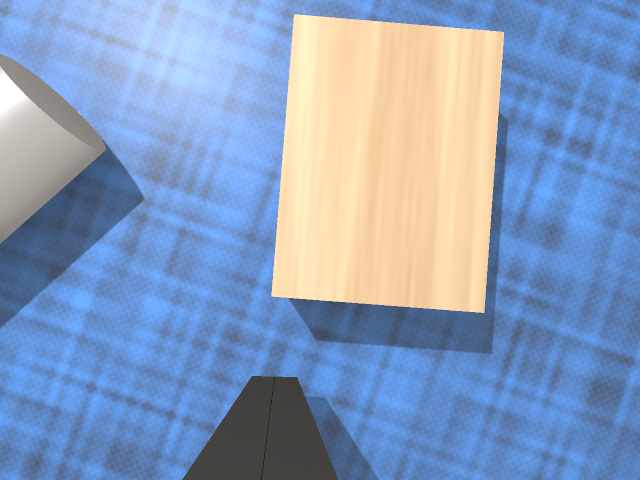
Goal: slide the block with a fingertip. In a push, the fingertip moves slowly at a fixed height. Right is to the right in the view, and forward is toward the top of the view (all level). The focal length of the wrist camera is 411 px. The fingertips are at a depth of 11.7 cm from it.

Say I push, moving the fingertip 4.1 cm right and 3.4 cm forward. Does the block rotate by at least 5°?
Yes

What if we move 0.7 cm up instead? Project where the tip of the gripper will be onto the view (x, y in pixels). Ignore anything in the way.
(273, 397)

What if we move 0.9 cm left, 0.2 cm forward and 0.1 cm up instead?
(242, 382)

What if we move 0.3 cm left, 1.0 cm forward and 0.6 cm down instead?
(267, 348)
